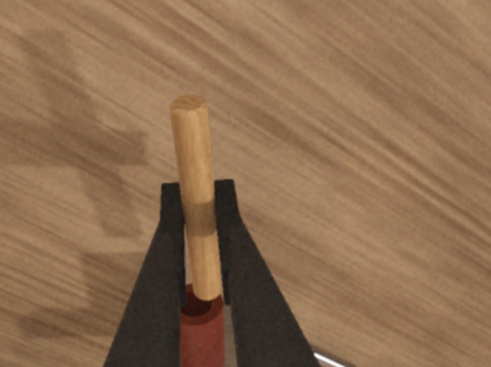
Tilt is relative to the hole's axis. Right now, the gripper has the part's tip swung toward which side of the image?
Right

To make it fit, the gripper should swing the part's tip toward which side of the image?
Left

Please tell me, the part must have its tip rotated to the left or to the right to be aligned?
To the left.

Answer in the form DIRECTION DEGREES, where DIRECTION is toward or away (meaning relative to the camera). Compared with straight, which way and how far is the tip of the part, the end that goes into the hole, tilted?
away 9

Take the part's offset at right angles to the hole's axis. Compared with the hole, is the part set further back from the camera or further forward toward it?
Further forward

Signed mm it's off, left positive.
-5.2 mm

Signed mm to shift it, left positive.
5.2 mm

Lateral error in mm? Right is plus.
5.2 mm
